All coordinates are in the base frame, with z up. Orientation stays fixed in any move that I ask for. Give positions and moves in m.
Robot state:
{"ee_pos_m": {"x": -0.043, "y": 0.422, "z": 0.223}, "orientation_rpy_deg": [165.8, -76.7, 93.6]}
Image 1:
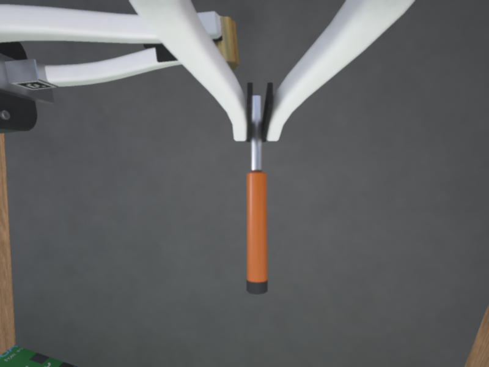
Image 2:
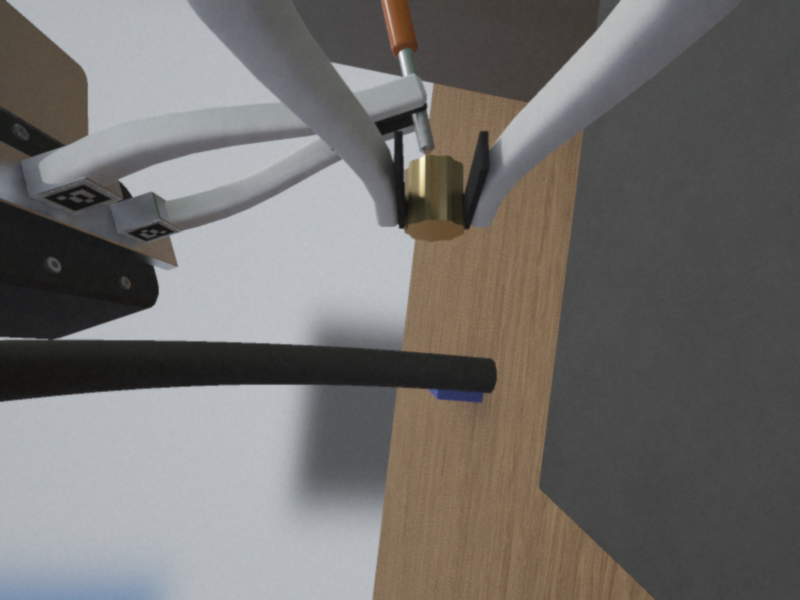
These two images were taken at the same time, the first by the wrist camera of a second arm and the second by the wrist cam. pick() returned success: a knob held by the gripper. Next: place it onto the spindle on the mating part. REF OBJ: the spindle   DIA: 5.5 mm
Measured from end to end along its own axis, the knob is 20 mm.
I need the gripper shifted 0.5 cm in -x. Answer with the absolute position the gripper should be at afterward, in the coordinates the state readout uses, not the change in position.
{"x": -0.048, "y": 0.422, "z": 0.223}
